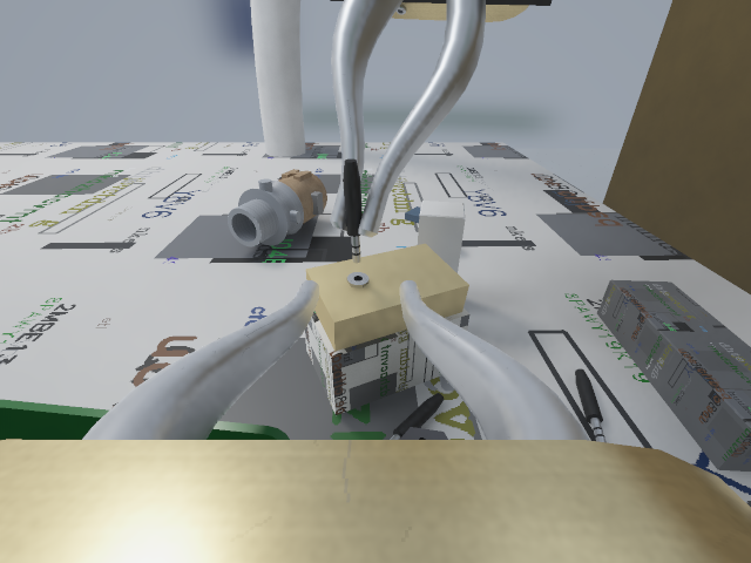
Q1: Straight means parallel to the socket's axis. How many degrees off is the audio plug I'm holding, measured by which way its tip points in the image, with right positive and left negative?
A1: 4°
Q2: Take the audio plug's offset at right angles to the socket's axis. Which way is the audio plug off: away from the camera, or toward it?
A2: away
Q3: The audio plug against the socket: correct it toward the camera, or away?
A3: toward the camera
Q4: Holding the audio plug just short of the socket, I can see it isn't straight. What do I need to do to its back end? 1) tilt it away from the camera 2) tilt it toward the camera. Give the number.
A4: 2
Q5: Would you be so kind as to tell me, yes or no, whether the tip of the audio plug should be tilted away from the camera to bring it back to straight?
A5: Yes
